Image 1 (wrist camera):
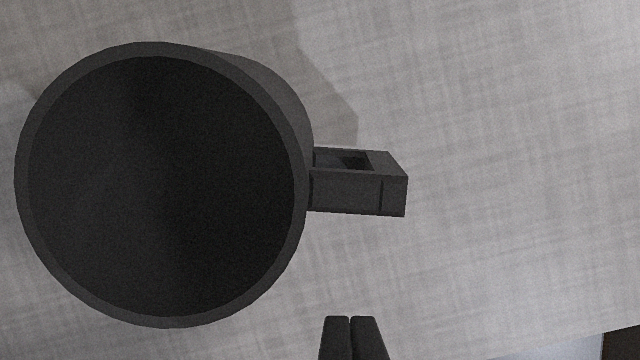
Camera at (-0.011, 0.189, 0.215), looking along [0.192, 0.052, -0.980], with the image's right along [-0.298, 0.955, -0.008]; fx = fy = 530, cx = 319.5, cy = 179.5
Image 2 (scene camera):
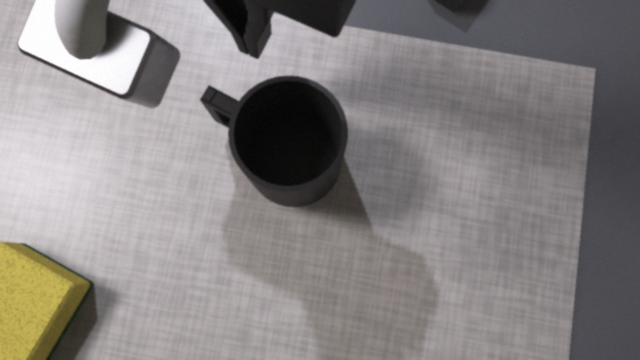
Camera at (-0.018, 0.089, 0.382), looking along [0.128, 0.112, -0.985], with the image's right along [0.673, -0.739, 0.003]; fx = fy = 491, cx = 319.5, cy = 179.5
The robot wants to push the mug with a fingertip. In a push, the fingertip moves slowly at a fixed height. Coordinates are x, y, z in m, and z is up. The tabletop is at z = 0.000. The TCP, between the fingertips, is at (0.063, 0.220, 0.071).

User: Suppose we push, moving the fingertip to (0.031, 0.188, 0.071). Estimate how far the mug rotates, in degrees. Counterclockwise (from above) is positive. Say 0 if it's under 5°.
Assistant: 16

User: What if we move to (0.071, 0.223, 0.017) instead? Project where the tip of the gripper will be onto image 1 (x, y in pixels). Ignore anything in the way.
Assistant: (342, 300)

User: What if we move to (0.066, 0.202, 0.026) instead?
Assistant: (295, 281)

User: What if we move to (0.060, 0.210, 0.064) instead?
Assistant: (319, 318)
